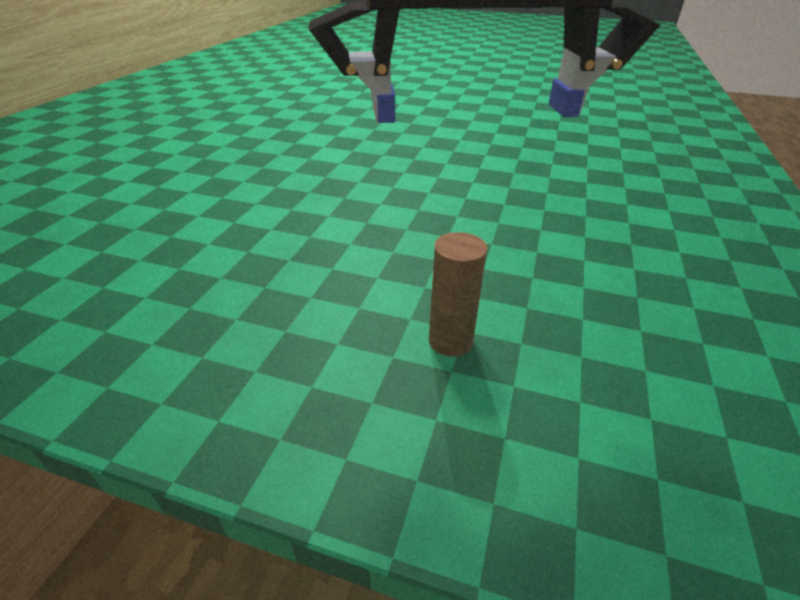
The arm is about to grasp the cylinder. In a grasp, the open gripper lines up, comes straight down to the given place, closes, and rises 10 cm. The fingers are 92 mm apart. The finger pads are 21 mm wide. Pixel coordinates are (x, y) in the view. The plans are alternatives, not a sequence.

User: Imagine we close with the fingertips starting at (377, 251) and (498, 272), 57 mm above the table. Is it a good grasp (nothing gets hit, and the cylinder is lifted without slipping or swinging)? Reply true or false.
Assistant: false

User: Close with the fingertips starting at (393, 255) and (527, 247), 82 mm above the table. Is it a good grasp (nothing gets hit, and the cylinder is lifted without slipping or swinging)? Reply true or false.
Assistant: true

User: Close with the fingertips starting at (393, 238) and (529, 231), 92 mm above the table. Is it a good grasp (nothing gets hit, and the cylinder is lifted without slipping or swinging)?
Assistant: No.

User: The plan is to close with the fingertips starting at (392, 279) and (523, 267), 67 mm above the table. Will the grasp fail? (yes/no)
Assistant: no

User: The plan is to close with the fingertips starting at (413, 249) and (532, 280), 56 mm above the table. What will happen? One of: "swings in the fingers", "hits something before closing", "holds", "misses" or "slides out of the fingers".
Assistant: slides out of the fingers

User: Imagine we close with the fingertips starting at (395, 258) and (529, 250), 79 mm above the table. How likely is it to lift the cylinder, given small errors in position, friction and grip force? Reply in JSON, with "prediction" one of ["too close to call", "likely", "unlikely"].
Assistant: {"prediction": "likely"}

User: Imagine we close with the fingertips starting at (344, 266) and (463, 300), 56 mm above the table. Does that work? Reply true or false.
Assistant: false

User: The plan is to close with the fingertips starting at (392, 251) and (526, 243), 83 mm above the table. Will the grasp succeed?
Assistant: Yes

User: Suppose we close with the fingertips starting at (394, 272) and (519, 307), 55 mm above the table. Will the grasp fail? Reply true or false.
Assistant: false

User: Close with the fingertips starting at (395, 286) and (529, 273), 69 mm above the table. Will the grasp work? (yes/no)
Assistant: yes
